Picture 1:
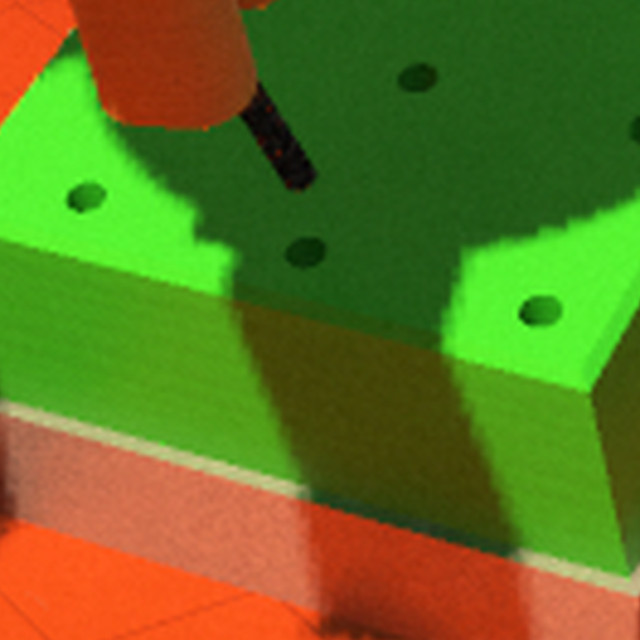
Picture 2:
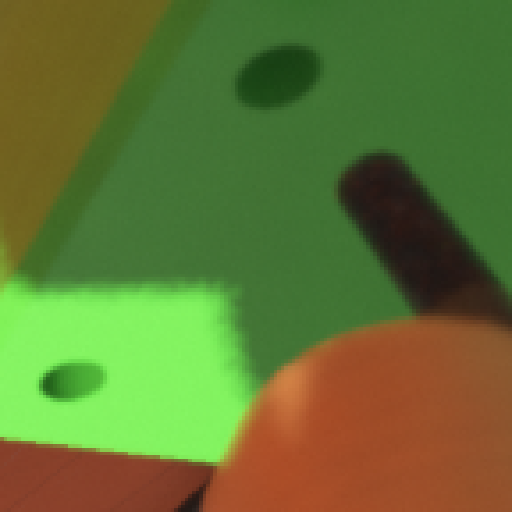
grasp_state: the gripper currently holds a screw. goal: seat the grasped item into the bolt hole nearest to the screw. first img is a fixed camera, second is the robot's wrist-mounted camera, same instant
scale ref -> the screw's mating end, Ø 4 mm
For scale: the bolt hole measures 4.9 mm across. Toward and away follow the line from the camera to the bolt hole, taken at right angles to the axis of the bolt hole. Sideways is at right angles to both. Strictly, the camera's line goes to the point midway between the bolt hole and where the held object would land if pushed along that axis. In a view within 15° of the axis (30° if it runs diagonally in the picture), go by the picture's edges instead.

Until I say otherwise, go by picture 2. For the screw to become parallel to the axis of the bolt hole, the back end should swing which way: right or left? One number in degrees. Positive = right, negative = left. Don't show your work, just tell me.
-8

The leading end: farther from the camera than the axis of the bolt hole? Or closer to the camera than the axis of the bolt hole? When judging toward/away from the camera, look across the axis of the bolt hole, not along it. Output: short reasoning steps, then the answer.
Picture 2: leading end at x=371, y=182, bolt hole at x=277, y=77
Picture 1: leading end at x=302, y=180, bolt hole at x=305, y=252
Let g be the gap along the axis, d the offset away from picture 2's camera, and s the offset to the right in picture 2
s ≈ 2.6 mm
In picture 2 it looks 7.2 mm out along the axis: 0.72 g + 0.7 d - 0.01 s = 7.2
In picture 1 it looks 1.7 mm across the axis (right is positive): 1.0 d - 0.09 s = 1.7
Solving: g = 8.2 mm, d = 1.9 mm
Answer: farther

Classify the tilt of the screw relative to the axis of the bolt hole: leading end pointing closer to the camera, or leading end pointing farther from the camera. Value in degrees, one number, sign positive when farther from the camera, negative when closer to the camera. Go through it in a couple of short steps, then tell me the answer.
If it were straight, the screw would be seen about 50° from end-on
It's seen about 37° from end-on
Its back end leans 50 - 37 = 13° closer to the camera, so its leading end points farther from the camera
Answer: 13

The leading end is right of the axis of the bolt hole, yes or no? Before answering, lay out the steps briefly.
Leading end at x=371, y=182, bolt hole at x=277, y=77
Gap along the axis ≈ 8.1 mm
Pushed straight in, it lands at x=332, y=81
Its miss has a component of 49.5 px right
Scale that way ≈ 19.14 px/mm
Offset = 49.5 / 19.14 = 2.6 mm
Answer: yes

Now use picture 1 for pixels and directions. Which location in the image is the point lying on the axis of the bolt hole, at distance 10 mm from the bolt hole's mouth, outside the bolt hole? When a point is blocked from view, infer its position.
x=288, y=189

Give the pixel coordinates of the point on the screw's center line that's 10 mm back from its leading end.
x=262, y=117

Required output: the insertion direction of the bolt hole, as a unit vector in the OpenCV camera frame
[0.24, 0.75, 0.62]

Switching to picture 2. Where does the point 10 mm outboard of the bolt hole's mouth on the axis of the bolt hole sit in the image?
x=323, y=203

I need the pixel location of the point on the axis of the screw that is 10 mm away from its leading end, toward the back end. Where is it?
x=444, y=281

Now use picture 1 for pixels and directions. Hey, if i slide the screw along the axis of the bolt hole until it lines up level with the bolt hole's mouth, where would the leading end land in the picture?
x=315, y=231

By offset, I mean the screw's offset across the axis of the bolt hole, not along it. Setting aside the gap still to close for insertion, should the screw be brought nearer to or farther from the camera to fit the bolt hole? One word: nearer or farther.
nearer

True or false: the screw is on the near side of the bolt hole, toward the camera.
False
